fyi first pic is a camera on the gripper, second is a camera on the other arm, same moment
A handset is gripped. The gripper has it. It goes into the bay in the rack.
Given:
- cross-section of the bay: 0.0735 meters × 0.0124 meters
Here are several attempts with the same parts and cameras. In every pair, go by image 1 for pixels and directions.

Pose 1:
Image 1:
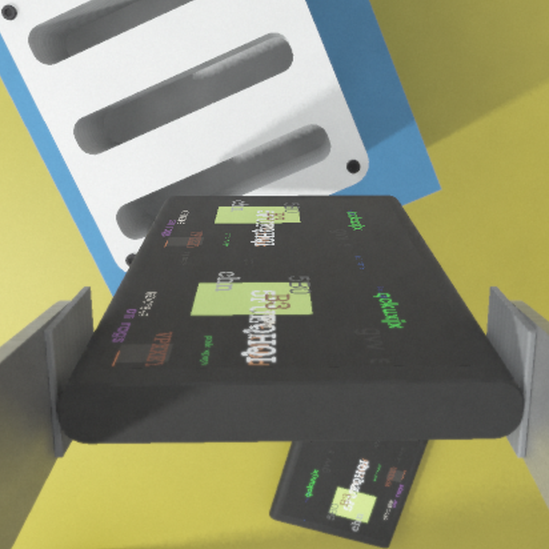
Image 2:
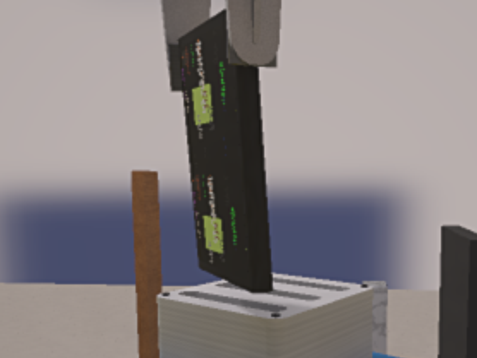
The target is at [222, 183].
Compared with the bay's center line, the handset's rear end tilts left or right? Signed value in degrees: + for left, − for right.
-2
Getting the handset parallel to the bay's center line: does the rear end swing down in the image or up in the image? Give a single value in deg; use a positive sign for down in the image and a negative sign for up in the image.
-4
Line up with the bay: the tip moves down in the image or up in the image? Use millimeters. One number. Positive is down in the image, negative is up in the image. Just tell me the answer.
-6.5
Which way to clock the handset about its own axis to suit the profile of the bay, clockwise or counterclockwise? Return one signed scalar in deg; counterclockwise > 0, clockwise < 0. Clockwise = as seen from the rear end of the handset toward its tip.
23
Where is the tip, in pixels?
[282, 212]
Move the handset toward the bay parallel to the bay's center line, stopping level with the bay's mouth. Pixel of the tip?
[282, 203]
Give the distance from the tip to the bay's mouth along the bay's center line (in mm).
15.7 mm

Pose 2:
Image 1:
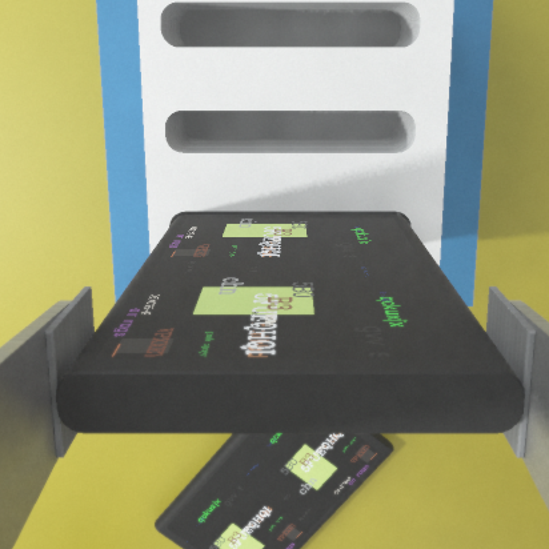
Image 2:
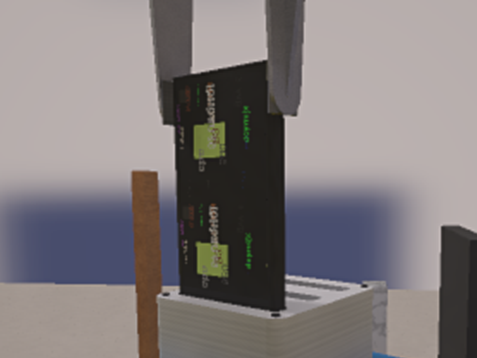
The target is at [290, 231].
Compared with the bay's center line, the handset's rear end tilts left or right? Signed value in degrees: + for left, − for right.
0
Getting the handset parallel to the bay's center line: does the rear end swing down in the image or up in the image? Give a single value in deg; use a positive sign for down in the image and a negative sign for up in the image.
0
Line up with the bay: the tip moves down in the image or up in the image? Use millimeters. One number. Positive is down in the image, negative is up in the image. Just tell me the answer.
0.0
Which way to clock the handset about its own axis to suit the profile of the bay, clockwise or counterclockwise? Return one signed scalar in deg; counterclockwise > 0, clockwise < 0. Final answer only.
0
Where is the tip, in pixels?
[290, 231]
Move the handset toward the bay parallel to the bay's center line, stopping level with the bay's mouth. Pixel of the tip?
[290, 231]
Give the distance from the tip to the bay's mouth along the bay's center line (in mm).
0.2 mm

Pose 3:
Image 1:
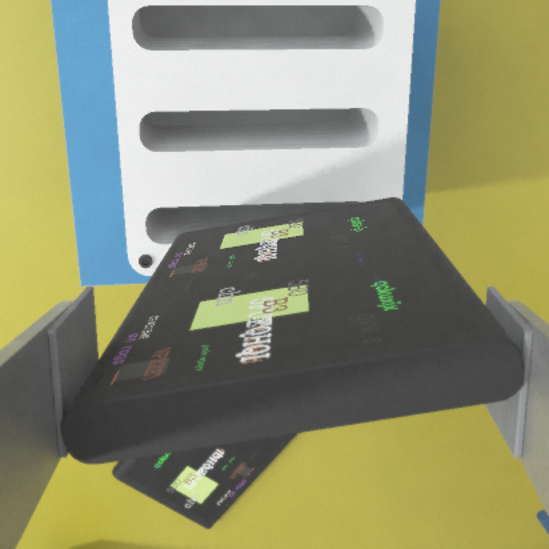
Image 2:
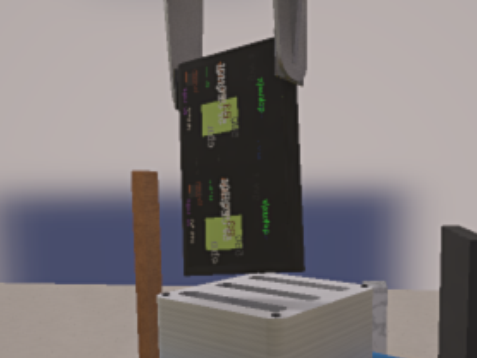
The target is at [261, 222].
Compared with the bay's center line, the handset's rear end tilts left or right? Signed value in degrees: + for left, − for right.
5
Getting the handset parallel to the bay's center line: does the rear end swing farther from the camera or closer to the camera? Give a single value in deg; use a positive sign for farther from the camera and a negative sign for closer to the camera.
9
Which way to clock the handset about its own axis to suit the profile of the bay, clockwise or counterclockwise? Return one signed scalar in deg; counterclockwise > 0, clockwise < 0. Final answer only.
-10
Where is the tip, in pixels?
[290, 231]
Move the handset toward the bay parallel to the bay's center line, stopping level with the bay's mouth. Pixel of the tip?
[284, 216]
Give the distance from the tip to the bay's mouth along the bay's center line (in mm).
14.5 mm

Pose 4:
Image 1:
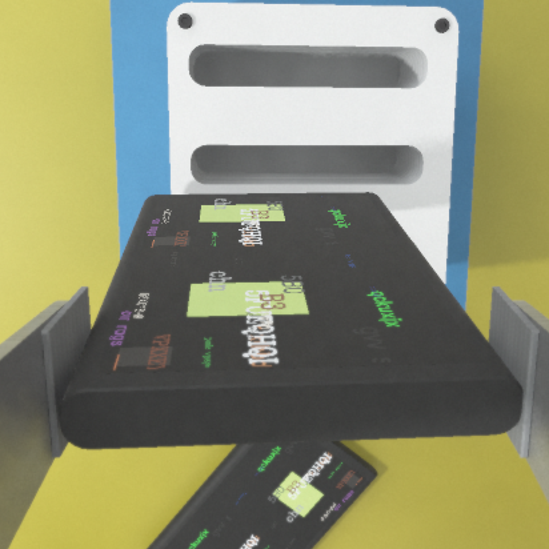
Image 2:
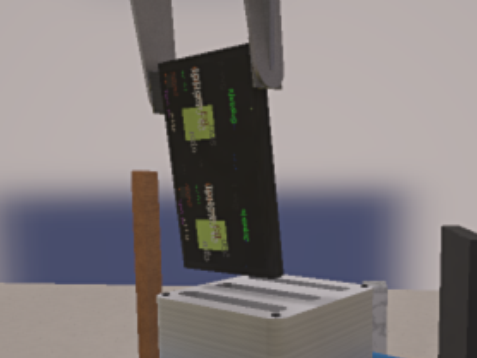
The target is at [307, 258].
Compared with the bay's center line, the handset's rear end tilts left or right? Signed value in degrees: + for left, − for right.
0
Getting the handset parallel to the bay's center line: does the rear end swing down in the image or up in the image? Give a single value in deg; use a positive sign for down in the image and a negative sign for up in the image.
-7
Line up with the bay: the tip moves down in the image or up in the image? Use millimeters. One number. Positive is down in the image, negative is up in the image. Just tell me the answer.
17.6
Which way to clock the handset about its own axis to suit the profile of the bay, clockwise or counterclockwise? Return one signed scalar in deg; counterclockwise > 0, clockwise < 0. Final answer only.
-1
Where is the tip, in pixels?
[263, 210]
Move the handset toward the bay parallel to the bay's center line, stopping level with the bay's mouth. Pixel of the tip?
[261, 204]
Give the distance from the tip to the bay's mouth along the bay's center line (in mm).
11.9 mm
